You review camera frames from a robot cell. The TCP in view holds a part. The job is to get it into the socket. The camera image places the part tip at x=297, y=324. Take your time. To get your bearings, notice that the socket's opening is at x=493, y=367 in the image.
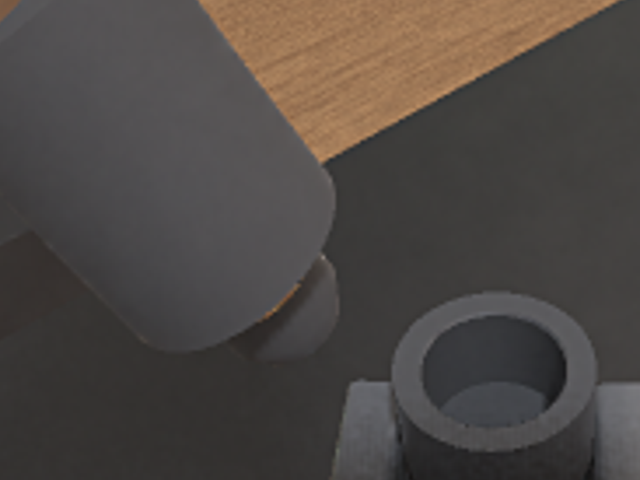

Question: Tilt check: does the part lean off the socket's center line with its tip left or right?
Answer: Right
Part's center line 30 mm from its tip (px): x=43, y=29
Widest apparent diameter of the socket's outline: 145 px
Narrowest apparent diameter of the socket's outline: 112 px
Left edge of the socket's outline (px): x=421, y=378
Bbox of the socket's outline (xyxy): [421, 313, 566, 425]
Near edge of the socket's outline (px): x=507, y=424
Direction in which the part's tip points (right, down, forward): [0.41, 0.72, 0.56]
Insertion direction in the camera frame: [0.00, 0.81, 0.59]
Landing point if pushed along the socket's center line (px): x=306, y=363
